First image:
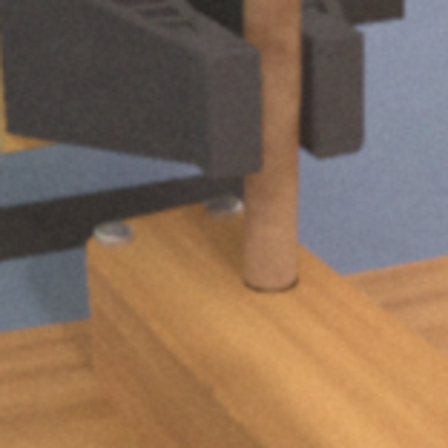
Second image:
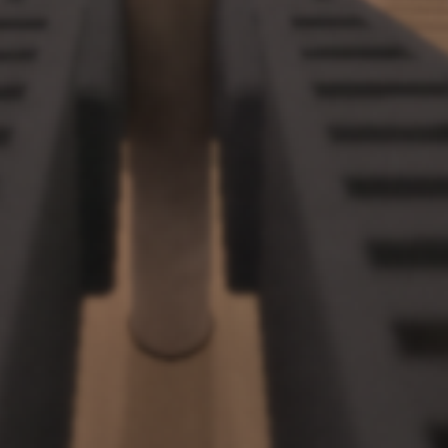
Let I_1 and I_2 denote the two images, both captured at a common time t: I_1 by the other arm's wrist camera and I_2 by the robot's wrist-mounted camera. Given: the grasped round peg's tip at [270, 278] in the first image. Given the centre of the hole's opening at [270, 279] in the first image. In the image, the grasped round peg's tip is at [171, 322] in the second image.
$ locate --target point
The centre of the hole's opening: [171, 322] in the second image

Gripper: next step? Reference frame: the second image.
It's lined up and straight, so push it straight in.
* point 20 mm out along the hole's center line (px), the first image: [271, 151]
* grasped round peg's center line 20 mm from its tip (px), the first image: [271, 150]
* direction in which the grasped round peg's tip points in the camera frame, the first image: [0.01, 0.94, 0.34]
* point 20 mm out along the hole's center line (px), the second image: [170, 133]
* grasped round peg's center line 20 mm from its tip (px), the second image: [170, 131]
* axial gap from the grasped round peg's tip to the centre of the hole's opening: 0.2 mm
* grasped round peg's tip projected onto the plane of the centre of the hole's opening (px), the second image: [171, 323]
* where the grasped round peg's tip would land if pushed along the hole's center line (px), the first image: [270, 279]
